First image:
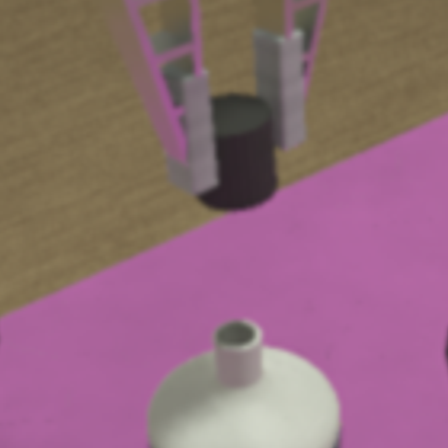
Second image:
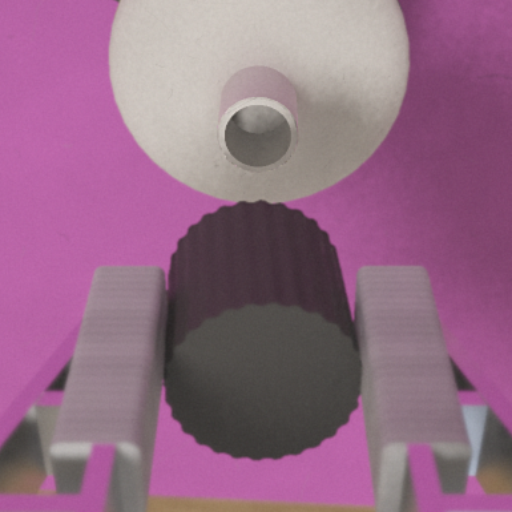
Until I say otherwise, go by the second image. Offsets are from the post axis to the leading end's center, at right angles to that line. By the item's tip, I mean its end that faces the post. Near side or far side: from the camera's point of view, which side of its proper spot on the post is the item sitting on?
Near side
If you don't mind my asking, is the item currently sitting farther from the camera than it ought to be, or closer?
closer
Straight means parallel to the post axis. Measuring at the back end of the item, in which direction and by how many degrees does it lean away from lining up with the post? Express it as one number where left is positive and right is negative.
-3°
